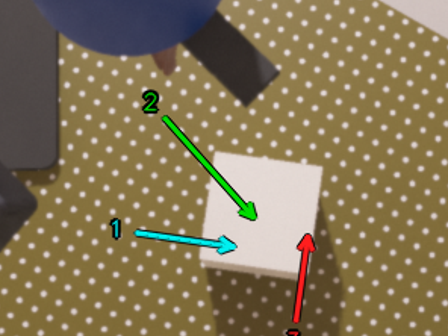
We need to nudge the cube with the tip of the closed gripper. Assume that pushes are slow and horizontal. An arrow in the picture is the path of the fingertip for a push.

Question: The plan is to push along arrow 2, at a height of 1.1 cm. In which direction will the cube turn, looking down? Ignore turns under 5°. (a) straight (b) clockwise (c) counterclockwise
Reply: b
